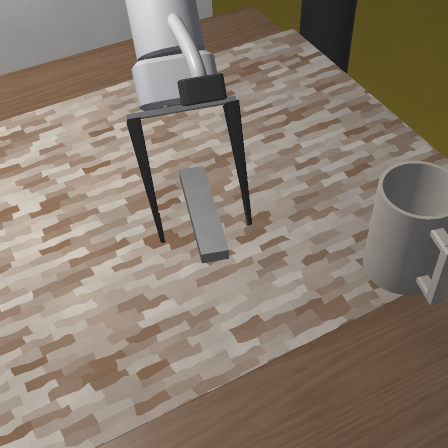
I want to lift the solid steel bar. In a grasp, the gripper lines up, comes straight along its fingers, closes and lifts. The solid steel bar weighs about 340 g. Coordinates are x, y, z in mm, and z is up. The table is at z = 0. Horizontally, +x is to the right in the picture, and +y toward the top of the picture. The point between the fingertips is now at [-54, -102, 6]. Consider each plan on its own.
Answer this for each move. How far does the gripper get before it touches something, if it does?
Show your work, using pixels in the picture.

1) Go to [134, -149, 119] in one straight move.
Path of the gripper's tip: [207, 233] to [430, 181]
Height above the table: 6 mm to 119 mm
After 134 mm, a finger hits the mug at [378, 193].
Answer: About 134 mm

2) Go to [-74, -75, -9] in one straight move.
Path of the gripper's tip: [207, 233] to [188, 224]
Height above the table: 6 mm to -9 mm
After 12 mm, a finger hits the table at [159, 239].
Answer: About 12 mm
